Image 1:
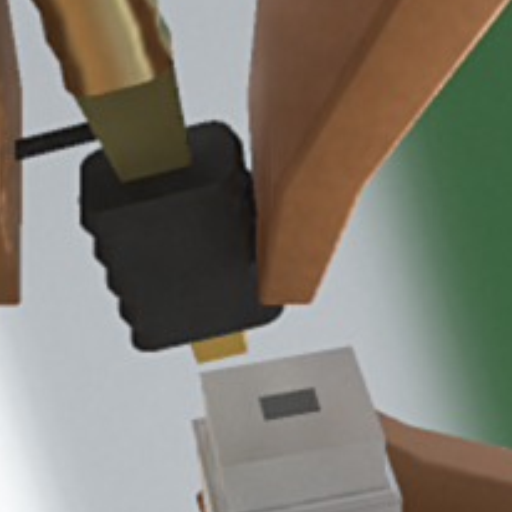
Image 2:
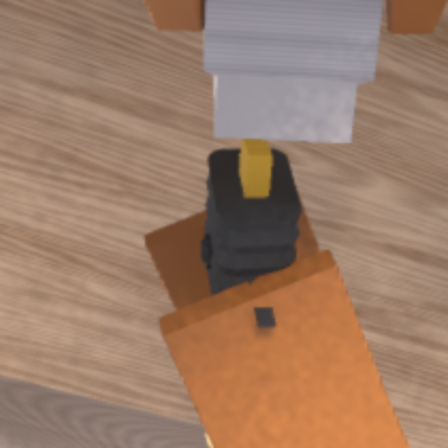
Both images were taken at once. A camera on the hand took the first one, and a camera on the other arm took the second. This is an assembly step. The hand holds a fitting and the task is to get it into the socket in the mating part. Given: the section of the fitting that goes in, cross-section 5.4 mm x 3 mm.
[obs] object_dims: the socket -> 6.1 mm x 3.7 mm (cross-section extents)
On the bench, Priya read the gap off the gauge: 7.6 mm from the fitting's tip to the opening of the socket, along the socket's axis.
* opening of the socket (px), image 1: (289, 404)
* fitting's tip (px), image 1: (222, 349)
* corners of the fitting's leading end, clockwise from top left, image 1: (196, 345), (246, 333), (248, 353), (197, 364)
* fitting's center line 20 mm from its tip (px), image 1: (164, 190)
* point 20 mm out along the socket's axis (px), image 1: (278, 250)
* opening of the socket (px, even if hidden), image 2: (278, 108)
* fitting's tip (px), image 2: (257, 143)
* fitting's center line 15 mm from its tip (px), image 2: (249, 236)
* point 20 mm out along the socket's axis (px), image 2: (267, 256)
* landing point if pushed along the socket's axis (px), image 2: (260, 86)
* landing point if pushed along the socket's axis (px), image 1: (228, 403)

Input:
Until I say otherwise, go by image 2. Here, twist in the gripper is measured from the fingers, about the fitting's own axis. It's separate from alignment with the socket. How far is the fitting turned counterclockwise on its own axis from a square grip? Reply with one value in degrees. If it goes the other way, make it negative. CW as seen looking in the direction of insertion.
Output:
0

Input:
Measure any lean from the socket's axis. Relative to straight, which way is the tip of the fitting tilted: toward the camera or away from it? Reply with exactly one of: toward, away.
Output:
toward

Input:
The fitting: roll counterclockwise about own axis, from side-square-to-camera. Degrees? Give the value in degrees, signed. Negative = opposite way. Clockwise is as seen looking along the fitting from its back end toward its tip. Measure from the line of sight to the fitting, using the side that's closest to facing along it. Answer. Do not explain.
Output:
-11

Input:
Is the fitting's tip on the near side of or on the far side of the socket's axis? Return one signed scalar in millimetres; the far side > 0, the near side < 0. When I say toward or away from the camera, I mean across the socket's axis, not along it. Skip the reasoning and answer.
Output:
6.1

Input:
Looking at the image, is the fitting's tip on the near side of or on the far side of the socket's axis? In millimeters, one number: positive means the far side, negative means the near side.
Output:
6.1

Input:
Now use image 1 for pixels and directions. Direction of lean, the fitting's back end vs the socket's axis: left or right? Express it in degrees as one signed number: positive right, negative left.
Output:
-10

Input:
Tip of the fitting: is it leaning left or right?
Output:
Right.
